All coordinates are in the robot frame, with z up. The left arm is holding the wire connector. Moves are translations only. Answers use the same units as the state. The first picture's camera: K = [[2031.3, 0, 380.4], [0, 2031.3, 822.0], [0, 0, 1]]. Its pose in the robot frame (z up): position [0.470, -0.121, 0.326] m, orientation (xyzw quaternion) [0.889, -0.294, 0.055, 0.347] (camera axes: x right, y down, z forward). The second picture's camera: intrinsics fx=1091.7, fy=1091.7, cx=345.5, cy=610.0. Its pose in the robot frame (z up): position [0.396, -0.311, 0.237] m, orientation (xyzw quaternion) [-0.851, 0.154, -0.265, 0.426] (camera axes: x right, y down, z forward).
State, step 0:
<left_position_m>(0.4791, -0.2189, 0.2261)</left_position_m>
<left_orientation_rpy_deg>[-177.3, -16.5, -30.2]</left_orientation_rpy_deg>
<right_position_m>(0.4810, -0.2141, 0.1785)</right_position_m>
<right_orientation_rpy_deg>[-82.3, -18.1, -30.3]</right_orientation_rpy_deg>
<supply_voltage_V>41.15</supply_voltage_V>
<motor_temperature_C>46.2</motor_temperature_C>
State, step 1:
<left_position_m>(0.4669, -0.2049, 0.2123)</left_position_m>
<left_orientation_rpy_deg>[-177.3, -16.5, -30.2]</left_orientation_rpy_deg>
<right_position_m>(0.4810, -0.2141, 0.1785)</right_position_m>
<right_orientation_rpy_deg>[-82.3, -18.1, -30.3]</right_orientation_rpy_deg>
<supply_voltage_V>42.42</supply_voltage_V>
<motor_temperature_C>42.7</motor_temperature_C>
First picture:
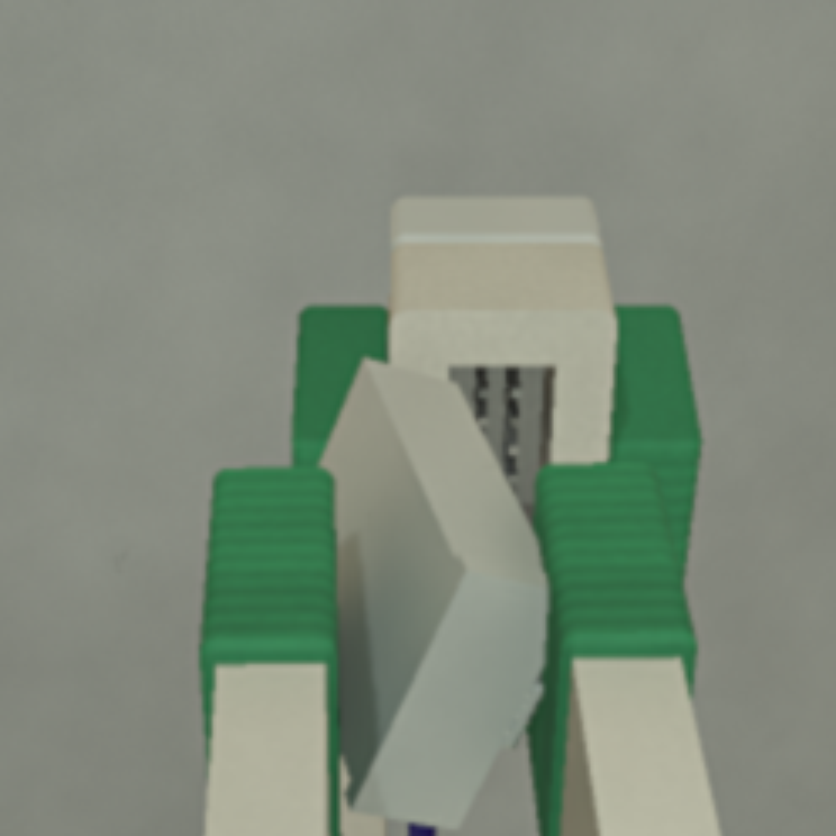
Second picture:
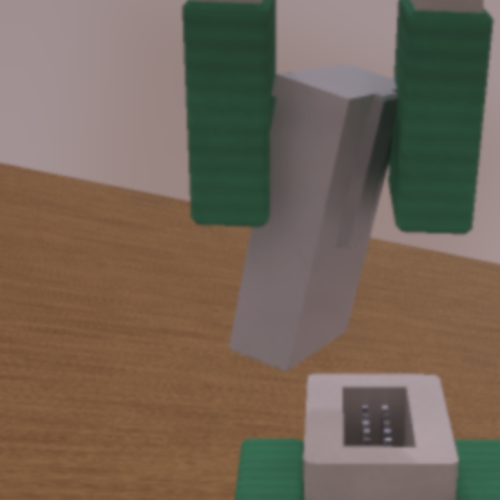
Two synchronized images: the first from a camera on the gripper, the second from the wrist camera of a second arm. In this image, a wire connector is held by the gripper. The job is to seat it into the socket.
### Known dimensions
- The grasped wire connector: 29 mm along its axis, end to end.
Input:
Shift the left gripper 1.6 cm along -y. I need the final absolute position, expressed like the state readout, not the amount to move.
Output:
(0.4669, -0.2209, 0.2123)

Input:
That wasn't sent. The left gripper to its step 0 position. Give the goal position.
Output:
(0.4791, -0.2189, 0.2261)

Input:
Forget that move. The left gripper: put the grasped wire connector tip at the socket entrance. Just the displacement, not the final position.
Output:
(0.0085, -0.0098, -0.0040)

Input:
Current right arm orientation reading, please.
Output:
[-82.3, -18.1, -30.3]
